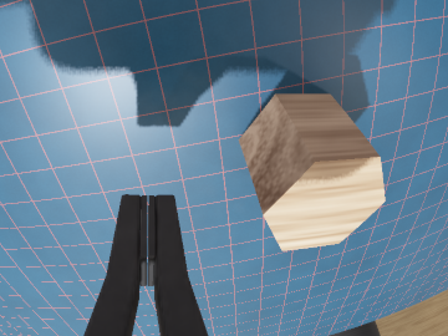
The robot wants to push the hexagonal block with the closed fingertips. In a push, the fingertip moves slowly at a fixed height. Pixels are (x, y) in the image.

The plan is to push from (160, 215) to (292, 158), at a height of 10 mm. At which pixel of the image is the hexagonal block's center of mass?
(310, 169)

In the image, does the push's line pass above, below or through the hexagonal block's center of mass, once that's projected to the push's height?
Through it

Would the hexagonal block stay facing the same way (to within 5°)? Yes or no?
Yes
